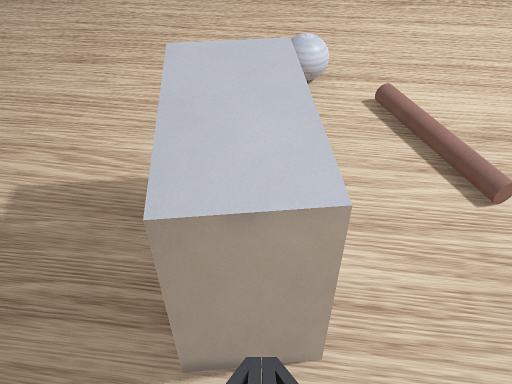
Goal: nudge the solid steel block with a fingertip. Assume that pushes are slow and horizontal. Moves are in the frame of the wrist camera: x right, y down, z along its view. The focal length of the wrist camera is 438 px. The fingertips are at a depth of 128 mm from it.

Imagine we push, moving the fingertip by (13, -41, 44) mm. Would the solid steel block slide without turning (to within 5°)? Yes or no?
No

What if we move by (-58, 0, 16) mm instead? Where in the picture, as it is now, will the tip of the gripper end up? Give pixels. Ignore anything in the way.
(86, 360)

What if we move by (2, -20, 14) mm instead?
(267, 302)

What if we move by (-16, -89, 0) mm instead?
(208, 77)

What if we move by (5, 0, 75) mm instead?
(269, 312)
